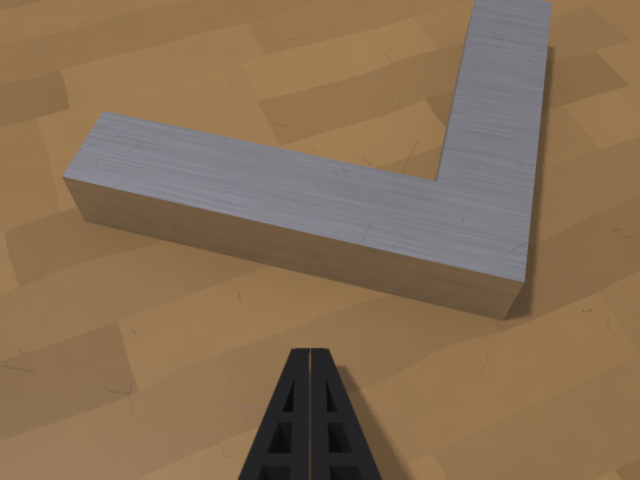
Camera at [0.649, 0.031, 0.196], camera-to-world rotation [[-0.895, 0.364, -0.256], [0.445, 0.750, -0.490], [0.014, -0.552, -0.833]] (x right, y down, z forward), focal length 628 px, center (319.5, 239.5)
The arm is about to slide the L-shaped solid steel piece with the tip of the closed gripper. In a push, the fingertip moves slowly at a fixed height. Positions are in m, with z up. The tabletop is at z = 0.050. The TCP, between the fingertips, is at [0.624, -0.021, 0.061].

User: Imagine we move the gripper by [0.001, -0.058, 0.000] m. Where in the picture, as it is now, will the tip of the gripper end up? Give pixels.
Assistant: [214, 181]

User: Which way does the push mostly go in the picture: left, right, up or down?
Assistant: up

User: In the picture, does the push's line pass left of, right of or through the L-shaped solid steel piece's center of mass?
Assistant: Left of it

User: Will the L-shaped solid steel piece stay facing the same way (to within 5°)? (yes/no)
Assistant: no

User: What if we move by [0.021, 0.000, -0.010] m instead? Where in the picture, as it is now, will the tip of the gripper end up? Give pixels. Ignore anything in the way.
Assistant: [228, 413]

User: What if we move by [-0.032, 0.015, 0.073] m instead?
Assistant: [571, 141]
